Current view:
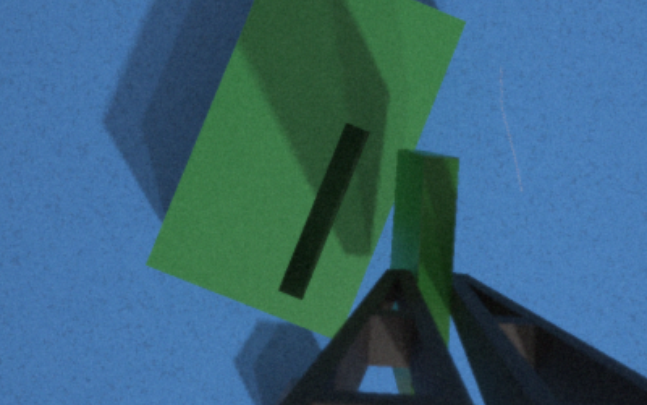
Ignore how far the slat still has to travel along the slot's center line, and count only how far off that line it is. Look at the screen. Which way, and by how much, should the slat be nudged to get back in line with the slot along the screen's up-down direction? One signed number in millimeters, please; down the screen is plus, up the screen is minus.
-6.5 mm
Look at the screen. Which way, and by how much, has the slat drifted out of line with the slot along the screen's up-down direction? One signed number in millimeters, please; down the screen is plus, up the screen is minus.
+6.5 mm
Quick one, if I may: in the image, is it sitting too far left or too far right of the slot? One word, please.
right
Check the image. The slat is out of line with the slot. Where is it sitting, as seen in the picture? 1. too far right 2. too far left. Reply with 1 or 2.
1
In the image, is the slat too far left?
No
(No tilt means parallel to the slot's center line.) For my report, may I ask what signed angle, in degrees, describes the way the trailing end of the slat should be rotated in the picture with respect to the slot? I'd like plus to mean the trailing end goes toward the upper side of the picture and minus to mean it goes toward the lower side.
-3.5°
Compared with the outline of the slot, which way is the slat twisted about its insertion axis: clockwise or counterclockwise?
It's twisted counterclockwise.
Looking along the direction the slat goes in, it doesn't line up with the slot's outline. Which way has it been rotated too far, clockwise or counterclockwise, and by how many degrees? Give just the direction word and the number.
counterclockwise 18.0
